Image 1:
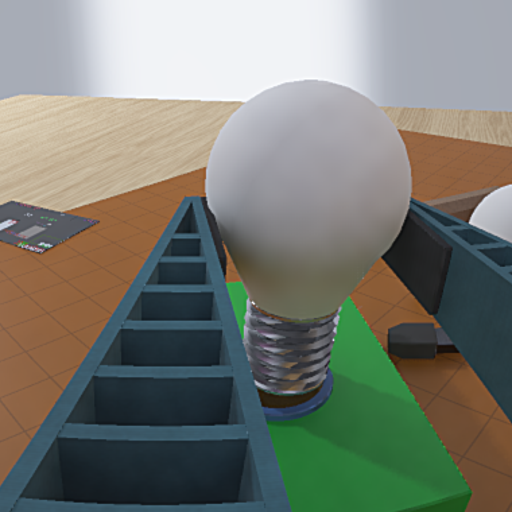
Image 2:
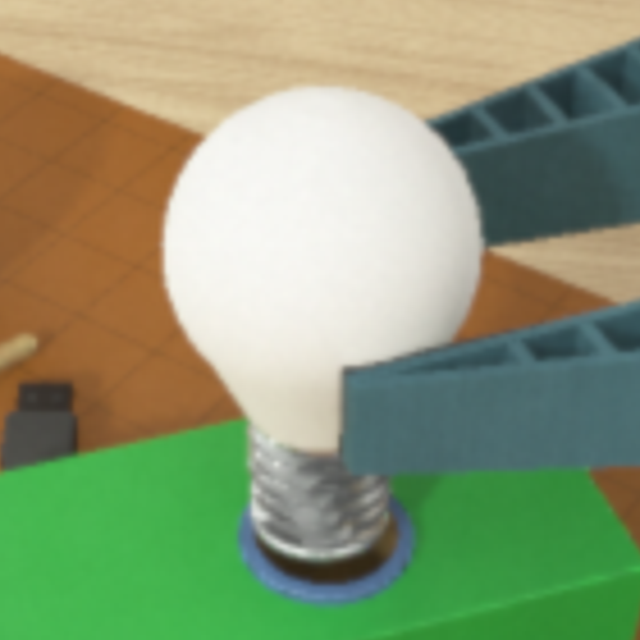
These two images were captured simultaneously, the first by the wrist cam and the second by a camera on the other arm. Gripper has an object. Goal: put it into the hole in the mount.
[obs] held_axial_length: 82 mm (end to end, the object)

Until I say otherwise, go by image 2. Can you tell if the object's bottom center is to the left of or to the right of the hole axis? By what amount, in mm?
1.3 mm left

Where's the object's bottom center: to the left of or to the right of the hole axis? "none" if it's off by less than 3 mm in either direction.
none

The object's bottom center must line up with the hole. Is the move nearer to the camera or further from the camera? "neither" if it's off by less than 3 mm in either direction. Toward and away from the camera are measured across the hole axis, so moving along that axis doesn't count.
neither

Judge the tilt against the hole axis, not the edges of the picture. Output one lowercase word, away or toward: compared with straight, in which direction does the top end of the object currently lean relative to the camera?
away

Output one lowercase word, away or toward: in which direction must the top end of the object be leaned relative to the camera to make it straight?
toward

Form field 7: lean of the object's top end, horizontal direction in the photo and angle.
Left, 2°

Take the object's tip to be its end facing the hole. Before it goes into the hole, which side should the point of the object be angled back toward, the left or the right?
It should be angled back toward the left.
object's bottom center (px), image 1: (283, 369)
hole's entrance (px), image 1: (277, 378)
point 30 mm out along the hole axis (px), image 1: (280, 290)
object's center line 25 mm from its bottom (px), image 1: (294, 296)
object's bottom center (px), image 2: (320, 516)
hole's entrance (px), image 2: (326, 531)
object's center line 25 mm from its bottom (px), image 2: (320, 408)
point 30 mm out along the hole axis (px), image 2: (332, 410)
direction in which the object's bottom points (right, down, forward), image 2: [0.03, 0.75, 0.66]
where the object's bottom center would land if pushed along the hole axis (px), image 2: (319, 525)
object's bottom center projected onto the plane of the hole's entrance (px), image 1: (283, 376)

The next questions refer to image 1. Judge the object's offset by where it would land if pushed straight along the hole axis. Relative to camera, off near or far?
Far

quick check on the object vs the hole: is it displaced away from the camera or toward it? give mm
away from the camera, 1.0 mm
